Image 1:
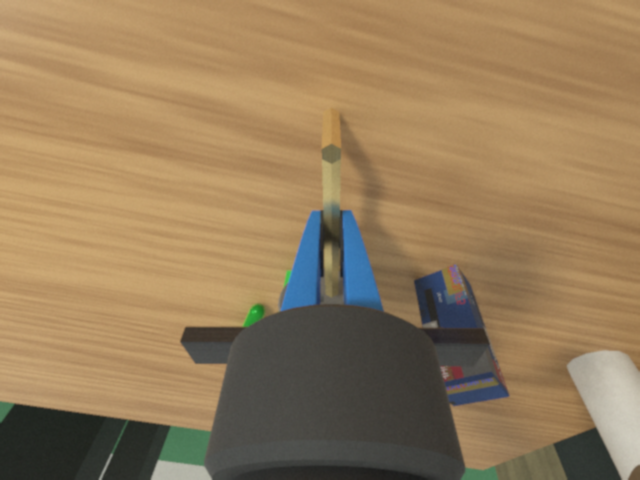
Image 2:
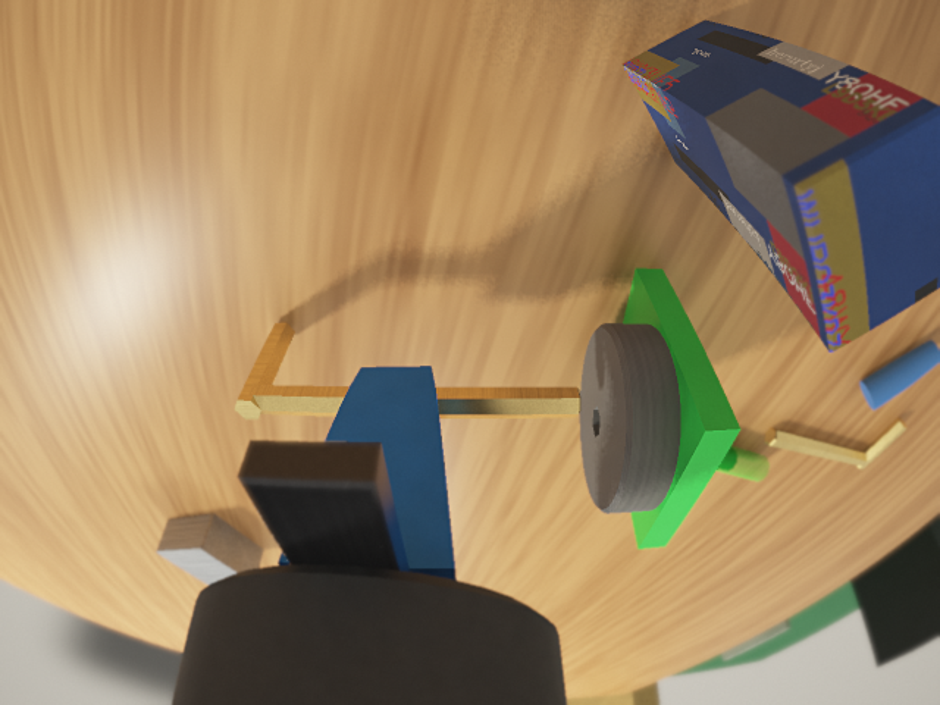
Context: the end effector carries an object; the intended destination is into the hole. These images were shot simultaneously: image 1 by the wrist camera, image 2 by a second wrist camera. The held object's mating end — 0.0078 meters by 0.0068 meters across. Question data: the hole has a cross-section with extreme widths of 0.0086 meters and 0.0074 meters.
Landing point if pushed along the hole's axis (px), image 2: (602, 402)

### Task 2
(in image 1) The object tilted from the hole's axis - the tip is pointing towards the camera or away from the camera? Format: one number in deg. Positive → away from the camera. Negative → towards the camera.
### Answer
0
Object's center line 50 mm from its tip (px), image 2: (374, 402)
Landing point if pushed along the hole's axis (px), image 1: (331, 299)
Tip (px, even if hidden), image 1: (331, 292)
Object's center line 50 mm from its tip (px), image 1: (331, 220)
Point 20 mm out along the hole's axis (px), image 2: (520, 423)
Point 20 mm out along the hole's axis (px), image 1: (316, 274)
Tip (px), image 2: (578, 402)
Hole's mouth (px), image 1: (317, 297)
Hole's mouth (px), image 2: (596, 421)
